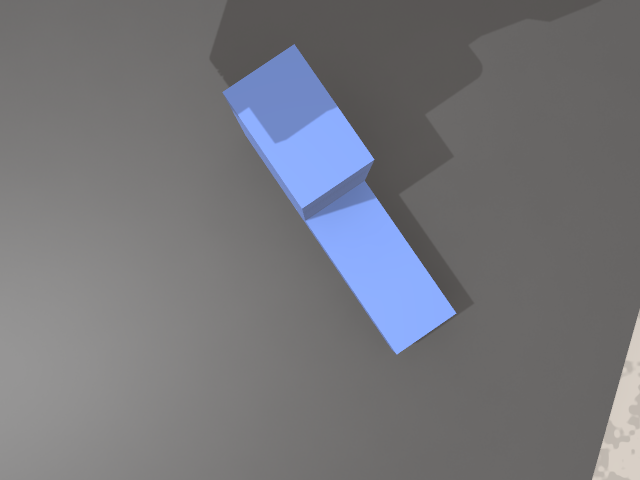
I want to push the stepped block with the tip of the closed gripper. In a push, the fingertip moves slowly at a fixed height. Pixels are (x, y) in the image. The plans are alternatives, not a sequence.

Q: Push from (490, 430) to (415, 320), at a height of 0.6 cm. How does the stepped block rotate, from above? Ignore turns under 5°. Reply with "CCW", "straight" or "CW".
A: straight

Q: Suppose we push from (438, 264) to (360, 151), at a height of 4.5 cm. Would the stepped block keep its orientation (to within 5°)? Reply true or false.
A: false
